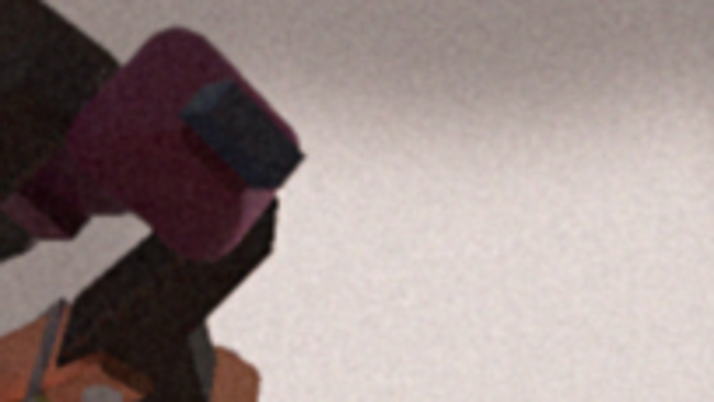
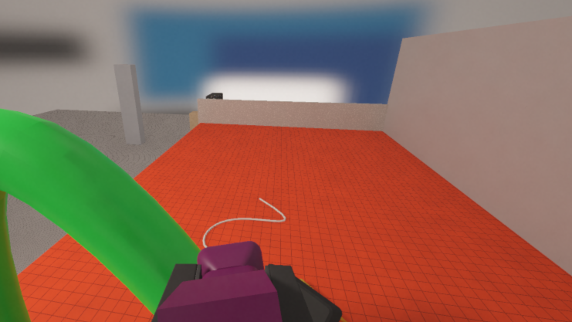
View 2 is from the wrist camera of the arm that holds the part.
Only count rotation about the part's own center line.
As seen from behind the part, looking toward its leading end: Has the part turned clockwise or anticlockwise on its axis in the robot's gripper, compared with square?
Anticlockwise
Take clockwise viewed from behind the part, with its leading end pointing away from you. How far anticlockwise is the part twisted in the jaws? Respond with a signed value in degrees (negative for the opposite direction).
9
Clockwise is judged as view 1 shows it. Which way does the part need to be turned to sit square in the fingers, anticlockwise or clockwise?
Anticlockwise
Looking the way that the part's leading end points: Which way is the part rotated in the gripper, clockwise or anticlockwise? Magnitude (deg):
9° anticlockwise
